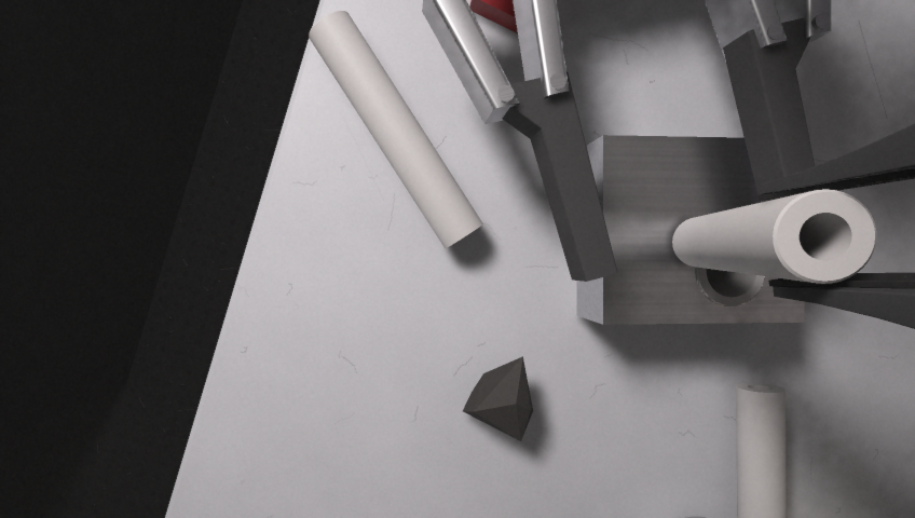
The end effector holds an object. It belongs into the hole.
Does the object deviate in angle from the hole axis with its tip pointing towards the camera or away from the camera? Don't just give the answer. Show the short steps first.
Tip at [698, 242]
50 mm back along its center line: [751, 239]
If it were straight, that would be at [809, 235]
The difference has a component of 53.5 px towards the camera
At about 4.02 px/mm, that's 53.5 / 4.02 = 13.3 mm
Its rear end leans asin(13.3 / 50) = 15° that way, so its tip points away from the camera
Final answer: Away
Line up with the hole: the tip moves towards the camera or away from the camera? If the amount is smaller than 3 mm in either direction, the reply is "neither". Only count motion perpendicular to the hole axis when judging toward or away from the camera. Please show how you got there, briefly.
Tip at [698, 242], hole at [731, 270]
Gap along the axis ≈ 2.3 mm
Pushed straight in, it lands at [695, 242]
Its miss has a component of 36.5 px towards the camera
Scale that way ≈ 2.91 px/mm
Offset = 36.5 / 2.91 = 12.5 mm
Final answer: Away
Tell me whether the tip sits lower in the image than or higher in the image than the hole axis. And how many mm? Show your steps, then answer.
Tip at [698, 242], hole at [731, 270]
Gap along the axis ≈ 2.3 mm
Pushed straight in, it lands at [695, 242]
Its miss has a component of 28.5 px up in the image
Scale that way ≈ 3.05 px/mm
Offset = 28.5 / 3.05 = 9.3 mm
Final answer: 9.3 mm higher
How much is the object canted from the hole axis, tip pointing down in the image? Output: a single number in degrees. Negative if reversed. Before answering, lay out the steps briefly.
Tip at [698, 242]
50 mm back along its center line: [751, 239]
If it were straight, that would be at [809, 235]
The difference has a component of 3.4 px down in the image
At about 4.25 px/mm, that's 3.4 / 4.25 = 0.8 mm
Its rear end leans asin(0.8 / 50) = 1° that way, so its tip points up in the image
Final answer: -1
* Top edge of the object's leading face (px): [698, 217]
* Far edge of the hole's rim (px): [756, 270]
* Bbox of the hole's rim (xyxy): [706, 244, 756, 296]
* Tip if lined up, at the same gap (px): [735, 270]
